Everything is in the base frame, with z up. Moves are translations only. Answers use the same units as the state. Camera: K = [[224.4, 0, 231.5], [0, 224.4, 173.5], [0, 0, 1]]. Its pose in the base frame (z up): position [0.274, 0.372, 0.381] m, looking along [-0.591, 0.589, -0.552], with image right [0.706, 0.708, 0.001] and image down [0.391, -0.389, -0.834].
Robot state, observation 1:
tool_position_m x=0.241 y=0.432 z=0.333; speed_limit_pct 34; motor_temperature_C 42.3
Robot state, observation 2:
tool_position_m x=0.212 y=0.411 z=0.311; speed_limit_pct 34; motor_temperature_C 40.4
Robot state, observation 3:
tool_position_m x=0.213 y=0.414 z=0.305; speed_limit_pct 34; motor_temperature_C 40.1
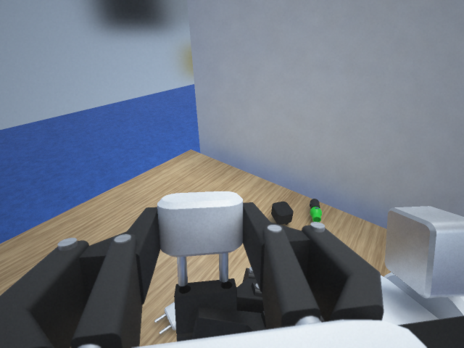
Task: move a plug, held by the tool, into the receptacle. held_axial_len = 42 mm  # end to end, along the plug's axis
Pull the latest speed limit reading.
34%
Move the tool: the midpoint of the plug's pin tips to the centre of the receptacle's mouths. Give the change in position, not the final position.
x=0.003 y=-0.001 z=0.000
